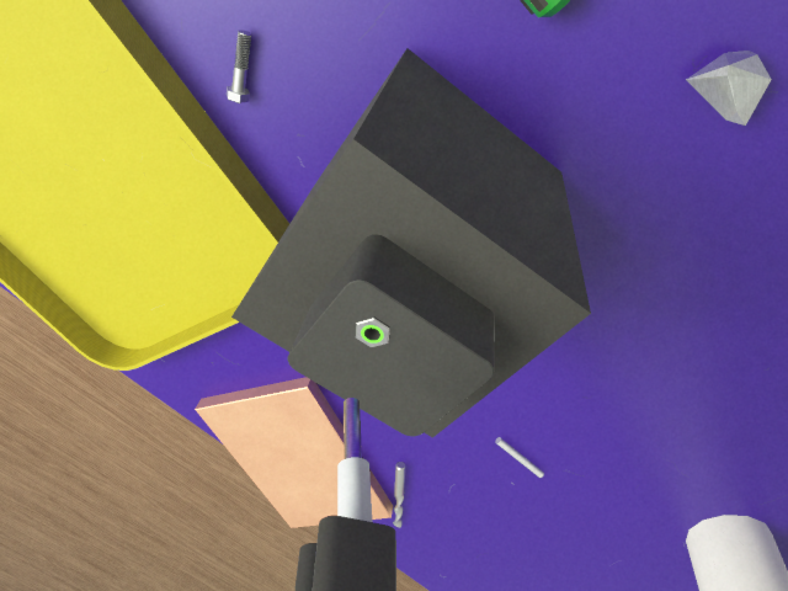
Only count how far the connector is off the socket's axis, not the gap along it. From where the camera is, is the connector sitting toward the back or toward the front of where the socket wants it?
back
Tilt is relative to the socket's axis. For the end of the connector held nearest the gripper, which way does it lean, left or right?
right
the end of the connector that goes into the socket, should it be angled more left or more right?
right
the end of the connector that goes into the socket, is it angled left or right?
left
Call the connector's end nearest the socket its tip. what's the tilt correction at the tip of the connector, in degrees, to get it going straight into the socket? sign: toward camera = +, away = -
-3°
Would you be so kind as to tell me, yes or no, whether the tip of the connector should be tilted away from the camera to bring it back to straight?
Yes
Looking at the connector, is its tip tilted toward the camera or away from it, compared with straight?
toward
